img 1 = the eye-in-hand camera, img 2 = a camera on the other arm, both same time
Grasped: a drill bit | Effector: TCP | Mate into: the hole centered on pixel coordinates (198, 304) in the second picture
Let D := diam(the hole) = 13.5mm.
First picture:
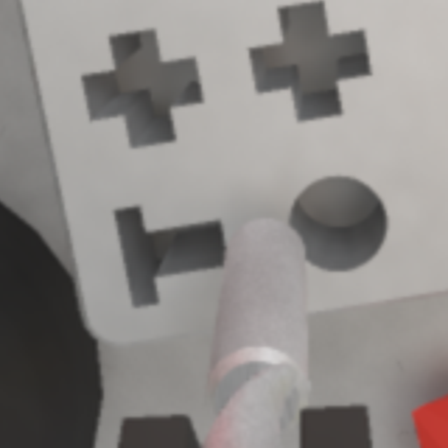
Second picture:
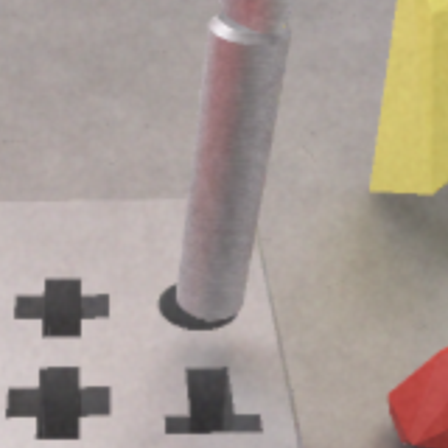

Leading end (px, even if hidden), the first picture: (265, 253)
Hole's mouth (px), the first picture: (338, 224)
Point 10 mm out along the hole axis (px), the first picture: (337, 243)
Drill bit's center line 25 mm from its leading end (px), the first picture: (261, 327)
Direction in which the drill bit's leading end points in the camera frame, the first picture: [-0.07, -0.23, 0.97]
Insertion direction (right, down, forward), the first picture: [-0.04, -0.17, 0.99]
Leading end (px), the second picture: (208, 303)
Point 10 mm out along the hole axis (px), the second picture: (201, 255)
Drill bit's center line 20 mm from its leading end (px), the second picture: (226, 188)
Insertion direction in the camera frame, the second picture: [0.00, 0.72, 0.70]
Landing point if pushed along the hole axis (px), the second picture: (205, 342)
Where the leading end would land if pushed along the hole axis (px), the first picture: (269, 238)
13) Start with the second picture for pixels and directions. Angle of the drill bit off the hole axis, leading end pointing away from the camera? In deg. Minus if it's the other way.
-1.9
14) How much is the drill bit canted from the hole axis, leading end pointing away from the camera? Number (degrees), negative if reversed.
-1.9
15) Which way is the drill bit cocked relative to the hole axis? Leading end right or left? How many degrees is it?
3.6 deg left
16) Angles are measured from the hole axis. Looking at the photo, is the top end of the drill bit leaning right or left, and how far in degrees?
Right, 3.6°
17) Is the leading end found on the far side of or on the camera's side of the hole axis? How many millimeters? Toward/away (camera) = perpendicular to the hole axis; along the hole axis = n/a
9 mm to the camera's side
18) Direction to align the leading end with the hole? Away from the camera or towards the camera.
Away
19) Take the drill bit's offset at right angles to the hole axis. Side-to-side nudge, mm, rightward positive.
-2 mm
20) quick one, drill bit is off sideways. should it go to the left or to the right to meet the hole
to the left
